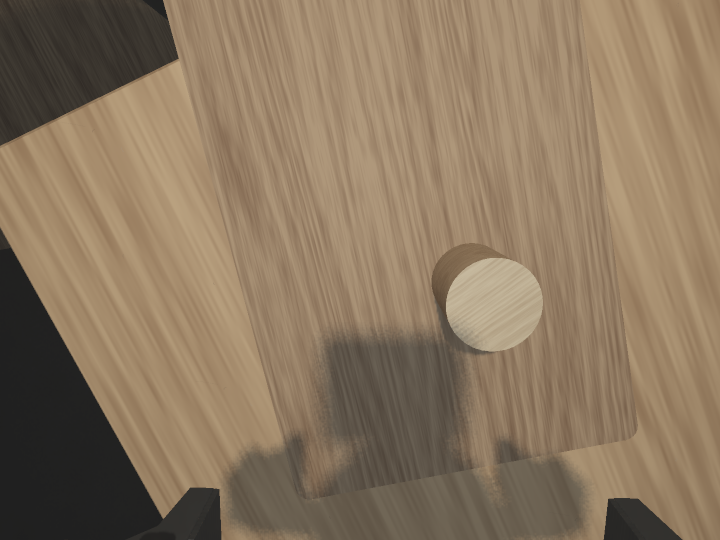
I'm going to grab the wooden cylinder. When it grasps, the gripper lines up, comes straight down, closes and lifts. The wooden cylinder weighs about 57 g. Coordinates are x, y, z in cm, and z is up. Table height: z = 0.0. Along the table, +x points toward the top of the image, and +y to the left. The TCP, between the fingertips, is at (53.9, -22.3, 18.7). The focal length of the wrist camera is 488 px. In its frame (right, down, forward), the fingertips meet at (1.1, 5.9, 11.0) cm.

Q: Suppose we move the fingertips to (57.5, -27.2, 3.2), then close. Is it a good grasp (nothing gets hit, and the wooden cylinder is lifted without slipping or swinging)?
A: Yes.
